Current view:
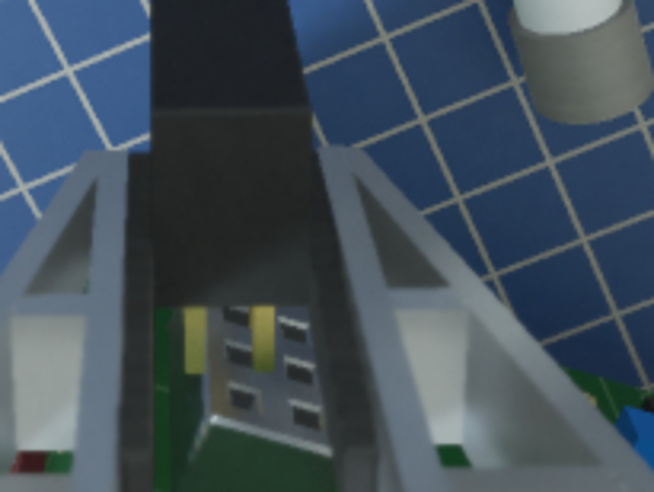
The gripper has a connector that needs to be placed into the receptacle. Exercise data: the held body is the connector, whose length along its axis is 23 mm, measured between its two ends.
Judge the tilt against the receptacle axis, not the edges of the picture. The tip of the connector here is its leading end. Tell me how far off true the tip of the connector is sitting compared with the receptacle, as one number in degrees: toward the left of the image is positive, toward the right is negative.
-19°
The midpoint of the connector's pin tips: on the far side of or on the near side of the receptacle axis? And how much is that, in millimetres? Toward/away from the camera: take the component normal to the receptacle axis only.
near side, 2.6 mm
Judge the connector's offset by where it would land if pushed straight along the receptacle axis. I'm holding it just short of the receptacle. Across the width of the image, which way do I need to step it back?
To the right.
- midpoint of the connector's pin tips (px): (224, 303)
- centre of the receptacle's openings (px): (268, 342)
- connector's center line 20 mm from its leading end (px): (224, 76)
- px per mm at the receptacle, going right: 12.5
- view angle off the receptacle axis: 57 deg
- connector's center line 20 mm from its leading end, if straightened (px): (311, 89)
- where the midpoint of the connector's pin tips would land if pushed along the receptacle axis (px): (211, 335)
